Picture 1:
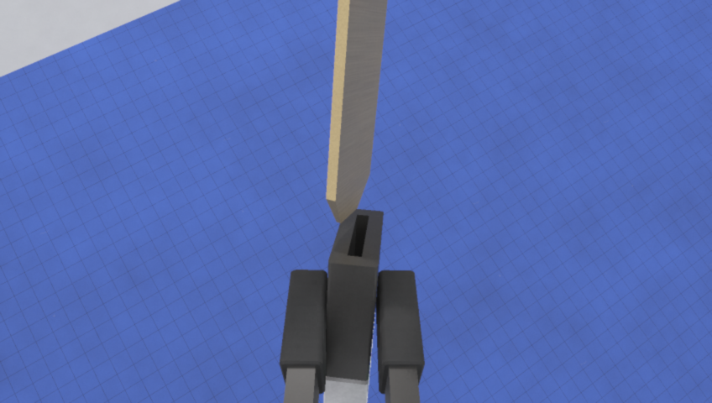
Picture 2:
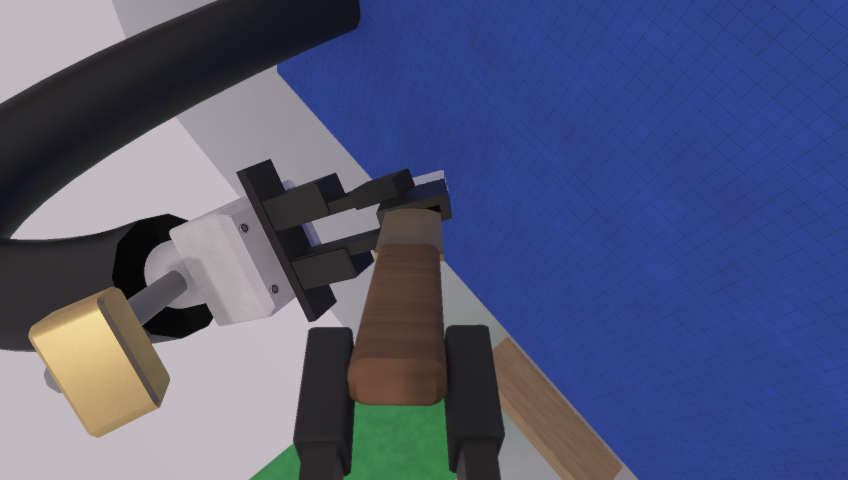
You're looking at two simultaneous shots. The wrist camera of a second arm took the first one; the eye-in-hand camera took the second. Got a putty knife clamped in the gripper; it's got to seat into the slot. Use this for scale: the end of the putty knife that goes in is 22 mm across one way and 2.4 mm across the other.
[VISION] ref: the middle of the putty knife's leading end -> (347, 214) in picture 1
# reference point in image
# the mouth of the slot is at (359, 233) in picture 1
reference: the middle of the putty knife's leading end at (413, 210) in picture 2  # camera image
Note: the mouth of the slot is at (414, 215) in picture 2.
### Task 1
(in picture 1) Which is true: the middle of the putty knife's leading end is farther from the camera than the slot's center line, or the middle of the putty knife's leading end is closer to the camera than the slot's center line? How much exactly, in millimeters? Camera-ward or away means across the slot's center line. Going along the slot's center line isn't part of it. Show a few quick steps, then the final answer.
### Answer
Picture 1: leading end at (347, 214), slot at (359, 233)
Picture 2: leading end at (413, 210), slot at (414, 215)
Let g be the gap along the axis, d the offset away from picture 1's camera, and s the offset to the right in picture 1
s ≈ -3.3 mm
In picture 1 it looks 4.6 mm out along the axis: 0.89 g + 0.46 d + 0.01 s = 4.6
In picture 2 it looks -0.5 mm across the axis (right is positive): 0.88 d + 0.47 s = -0.5
Solving: g = 4.6 mm, d = 1.2 mm
Final answer: 1.2 mm farther
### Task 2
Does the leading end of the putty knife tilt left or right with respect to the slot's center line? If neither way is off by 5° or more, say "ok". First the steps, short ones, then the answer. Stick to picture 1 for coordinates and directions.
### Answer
Leading end at (347, 214)
30 mm back along its center line: (357, 94)
If it were straight, that would be at (353, 94)
The difference has a component of 4.0 px right
At about 4.43 px/mm, that's 4.0 / 4.43 = 0.9 mm
Its rear end leans asin(0.9 / 30) = 2° that way, so its leading end points left
Final answer: ok
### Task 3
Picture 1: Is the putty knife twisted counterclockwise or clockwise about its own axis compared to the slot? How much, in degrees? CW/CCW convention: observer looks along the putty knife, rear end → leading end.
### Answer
16° clockwise
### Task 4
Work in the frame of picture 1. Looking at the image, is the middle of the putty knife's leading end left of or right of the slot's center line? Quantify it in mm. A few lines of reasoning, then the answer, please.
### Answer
Leading end at (347, 214), slot at (359, 233)
Gap along the axis ≈ 4.6 mm
Pushed straight in, it lands at (346, 231)
Its miss has a component of 12.8 px left
Scale that way ≈ 3.91 px/mm
Offset = 12.8 / 3.91 = 3.3 mm
Final answer: 3.3 mm left
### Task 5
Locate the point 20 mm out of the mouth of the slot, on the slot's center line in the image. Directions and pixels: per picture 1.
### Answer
(363, 158)
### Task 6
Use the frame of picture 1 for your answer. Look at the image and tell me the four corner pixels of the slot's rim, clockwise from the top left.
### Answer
(357, 214), (369, 215), (361, 257), (347, 255)
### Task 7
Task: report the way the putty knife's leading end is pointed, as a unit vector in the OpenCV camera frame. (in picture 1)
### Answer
[-0.08, 0.92, 0.39]
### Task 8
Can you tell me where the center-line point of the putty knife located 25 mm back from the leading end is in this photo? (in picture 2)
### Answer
(411, 228)
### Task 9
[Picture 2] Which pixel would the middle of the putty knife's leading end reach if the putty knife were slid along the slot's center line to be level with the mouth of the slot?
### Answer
(413, 207)
